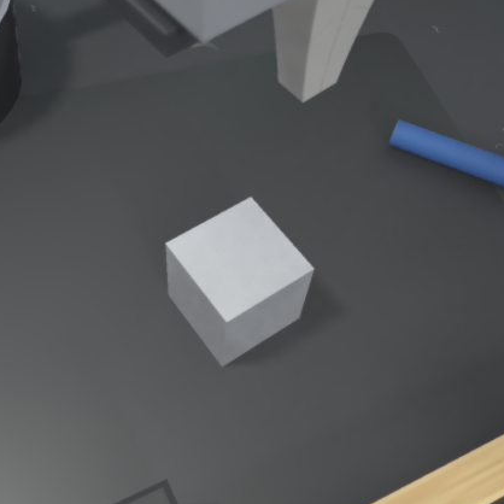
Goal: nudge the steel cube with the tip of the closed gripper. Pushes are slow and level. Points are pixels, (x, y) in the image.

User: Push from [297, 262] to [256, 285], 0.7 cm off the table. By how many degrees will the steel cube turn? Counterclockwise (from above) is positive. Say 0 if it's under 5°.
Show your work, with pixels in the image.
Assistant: In the image, it goes mostly left.
The center of mass is at [236, 282]. Projected to the push's height, it's at [234, 300].
The push's line passes through the center of mass.
Pushing left, through the center of mass, slides it with almost no turn.
Answer: 0
